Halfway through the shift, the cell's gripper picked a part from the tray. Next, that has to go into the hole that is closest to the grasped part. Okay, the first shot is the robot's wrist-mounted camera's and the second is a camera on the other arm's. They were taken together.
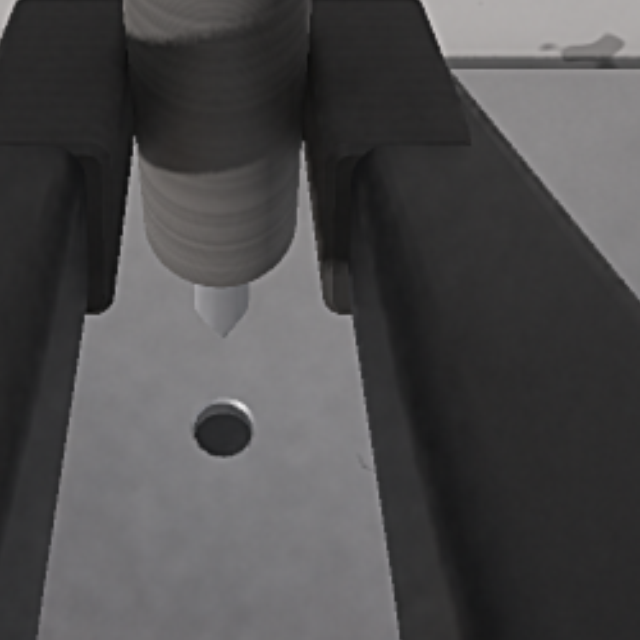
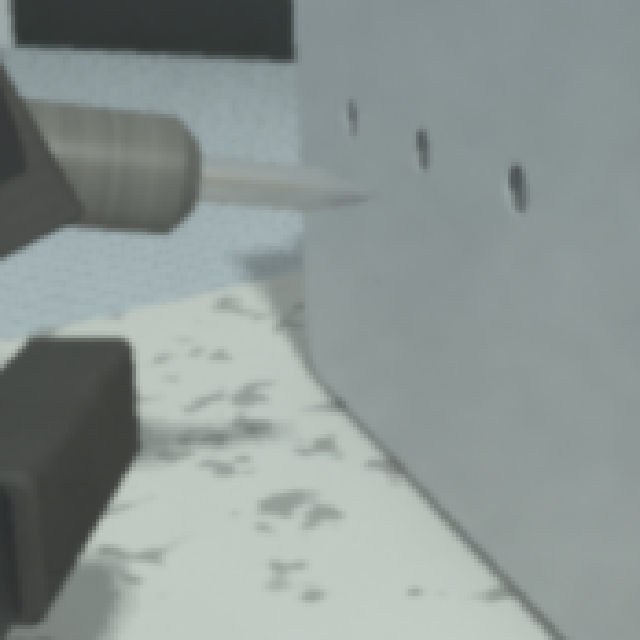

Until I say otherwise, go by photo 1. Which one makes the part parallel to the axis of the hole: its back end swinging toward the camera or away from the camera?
away
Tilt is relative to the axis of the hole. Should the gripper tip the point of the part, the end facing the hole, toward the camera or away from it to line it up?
Toward the camera
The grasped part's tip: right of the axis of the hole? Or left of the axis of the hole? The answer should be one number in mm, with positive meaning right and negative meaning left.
-0.1
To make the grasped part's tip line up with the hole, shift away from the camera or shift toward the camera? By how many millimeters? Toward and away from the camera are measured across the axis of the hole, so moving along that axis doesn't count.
away, 0.6 mm
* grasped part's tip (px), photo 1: (222, 334)
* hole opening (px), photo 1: (223, 427)
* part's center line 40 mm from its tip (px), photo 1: (218, 61)
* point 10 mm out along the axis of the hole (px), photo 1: (223, 362)
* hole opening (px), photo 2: (515, 189)
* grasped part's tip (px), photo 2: (377, 196)
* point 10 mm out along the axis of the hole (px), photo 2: (423, 197)
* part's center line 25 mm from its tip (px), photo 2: (117, 170)
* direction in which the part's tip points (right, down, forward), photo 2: [0.91, 0.08, 0.41]
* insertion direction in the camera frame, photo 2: [0.92, -0.10, 0.37]
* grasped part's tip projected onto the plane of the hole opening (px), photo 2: (516, 183)
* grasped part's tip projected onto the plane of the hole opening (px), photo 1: (221, 433)
